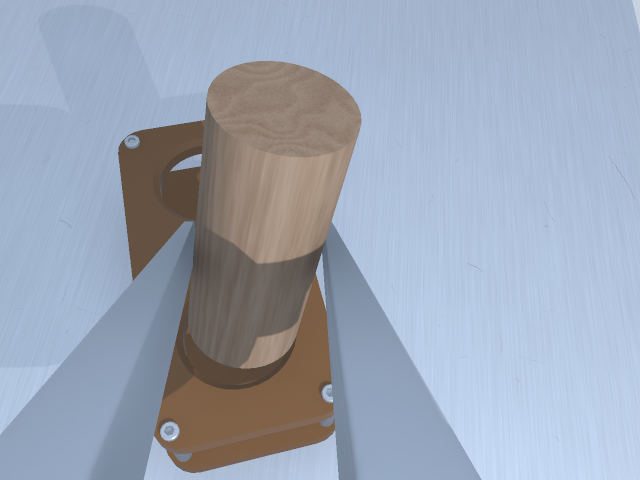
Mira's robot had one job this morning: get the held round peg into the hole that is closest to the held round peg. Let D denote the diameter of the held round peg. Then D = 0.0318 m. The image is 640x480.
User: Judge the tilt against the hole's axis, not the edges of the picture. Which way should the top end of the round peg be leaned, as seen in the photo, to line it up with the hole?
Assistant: Left
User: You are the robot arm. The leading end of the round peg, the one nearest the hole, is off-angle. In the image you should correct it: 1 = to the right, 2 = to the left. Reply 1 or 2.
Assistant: 1
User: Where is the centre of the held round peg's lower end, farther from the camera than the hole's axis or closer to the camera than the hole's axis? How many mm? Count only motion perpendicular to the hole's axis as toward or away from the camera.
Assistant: 2.5 mm closer
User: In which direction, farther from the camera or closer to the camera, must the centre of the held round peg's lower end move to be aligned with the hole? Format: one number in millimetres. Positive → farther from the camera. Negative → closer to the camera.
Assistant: +2.5
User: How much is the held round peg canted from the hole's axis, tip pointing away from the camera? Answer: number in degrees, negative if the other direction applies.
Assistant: -9
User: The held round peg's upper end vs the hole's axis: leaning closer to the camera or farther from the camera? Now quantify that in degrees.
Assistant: 9 degrees farther
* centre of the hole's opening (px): x=236, y=330
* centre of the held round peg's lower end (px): x=243, y=320
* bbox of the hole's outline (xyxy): [182, 282, 290, 382]
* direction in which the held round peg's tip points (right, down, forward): [-0.20, 0.66, 0.72]
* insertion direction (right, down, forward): [-0.04, 0.52, 0.86]
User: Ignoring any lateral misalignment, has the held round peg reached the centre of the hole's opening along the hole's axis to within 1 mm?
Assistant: no
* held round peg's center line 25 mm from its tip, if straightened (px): x=237, y=281
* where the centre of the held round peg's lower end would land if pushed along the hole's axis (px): x=246, y=336
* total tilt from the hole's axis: 15 degrees
